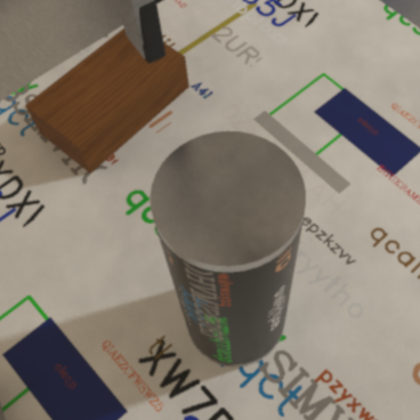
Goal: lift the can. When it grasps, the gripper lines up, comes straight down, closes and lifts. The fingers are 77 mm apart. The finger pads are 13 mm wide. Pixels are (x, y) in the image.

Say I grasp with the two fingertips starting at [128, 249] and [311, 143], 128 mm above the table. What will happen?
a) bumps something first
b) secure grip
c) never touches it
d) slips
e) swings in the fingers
b
